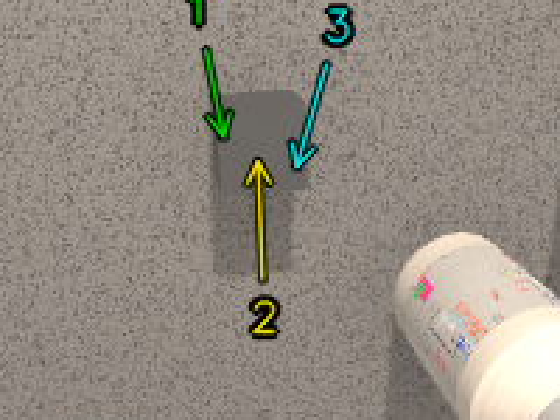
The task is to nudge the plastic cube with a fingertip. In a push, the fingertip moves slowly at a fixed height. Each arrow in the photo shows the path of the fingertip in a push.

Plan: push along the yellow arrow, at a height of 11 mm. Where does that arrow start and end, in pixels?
From (262, 279) to (257, 161)

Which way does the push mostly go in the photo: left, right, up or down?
up

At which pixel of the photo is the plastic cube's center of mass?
(258, 140)

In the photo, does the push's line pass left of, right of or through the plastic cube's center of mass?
Through it

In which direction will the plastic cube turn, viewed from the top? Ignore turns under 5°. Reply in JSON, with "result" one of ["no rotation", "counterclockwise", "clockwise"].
{"result": "no rotation"}
